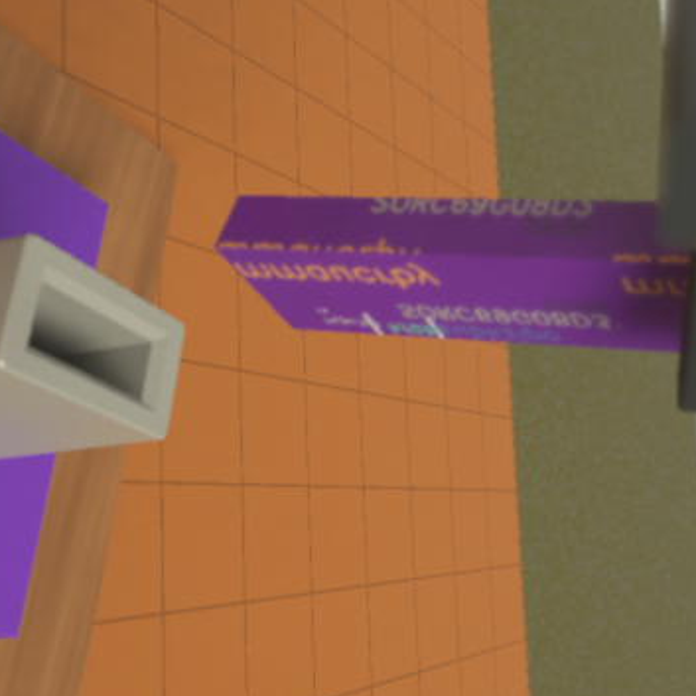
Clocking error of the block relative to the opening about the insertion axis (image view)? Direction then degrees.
CW 9 deg

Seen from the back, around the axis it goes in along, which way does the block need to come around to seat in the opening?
Counterclockwise

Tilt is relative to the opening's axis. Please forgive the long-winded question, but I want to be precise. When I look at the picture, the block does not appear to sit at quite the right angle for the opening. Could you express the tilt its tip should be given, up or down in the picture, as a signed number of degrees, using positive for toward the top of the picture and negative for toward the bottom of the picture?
-10°

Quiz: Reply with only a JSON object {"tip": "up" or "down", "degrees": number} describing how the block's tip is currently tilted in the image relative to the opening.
{"tip": "up", "degrees": 10}

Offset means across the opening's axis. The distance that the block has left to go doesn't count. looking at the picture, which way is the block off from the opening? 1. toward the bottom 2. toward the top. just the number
2

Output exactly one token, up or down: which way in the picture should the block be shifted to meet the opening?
down

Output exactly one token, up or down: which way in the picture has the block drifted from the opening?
up

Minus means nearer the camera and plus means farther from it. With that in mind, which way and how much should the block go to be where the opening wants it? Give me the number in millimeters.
-8 mm

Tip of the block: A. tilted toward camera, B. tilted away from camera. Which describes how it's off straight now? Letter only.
B

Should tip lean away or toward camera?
toward
